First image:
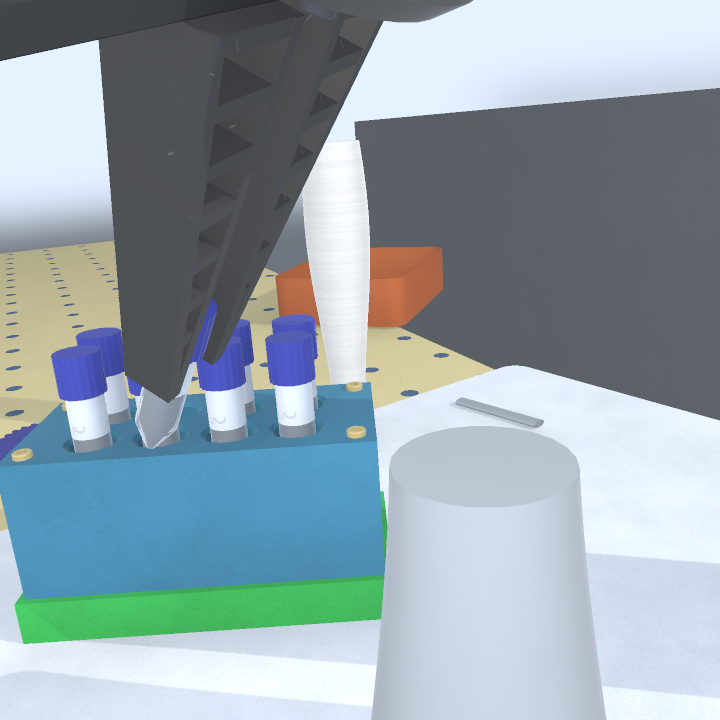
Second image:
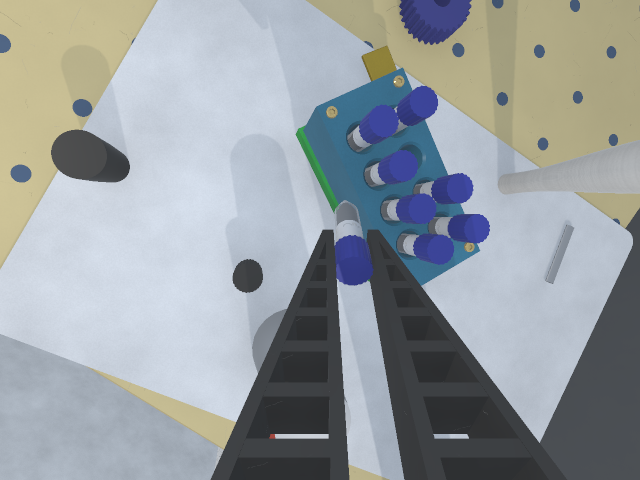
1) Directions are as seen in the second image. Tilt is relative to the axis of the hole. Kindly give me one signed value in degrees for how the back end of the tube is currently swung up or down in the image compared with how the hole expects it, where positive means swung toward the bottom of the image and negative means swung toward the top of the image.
+26°
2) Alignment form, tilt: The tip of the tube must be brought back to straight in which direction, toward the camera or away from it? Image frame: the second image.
The tip must be brought back 21° toward the camera.
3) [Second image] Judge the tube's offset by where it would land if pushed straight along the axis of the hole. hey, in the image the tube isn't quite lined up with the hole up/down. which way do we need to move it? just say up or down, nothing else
up
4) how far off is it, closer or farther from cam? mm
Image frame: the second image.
closer, 42 mm
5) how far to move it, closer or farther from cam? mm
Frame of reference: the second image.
farther, 42 mm
